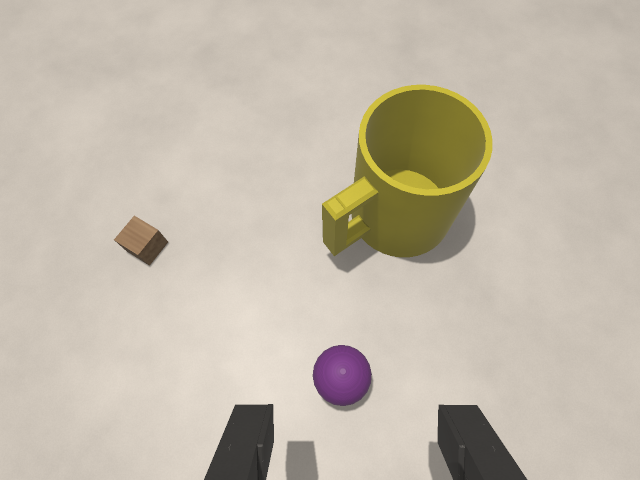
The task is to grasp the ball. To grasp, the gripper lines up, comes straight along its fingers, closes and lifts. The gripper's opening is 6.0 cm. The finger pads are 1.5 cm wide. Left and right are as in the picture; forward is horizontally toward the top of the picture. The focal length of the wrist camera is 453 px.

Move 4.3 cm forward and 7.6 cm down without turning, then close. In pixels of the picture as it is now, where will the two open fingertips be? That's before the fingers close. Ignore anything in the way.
(291, 340) and (398, 341)

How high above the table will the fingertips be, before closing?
2.7 cm

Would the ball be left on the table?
Yes.

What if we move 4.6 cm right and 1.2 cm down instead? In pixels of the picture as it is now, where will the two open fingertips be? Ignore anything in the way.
(394, 422) and (548, 423)

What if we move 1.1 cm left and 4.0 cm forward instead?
(250, 316) and (400, 316)

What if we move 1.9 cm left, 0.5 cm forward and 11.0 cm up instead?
(66, 377) and (473, 378)

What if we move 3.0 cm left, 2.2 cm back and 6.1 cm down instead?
(222, 475) and (349, 476)
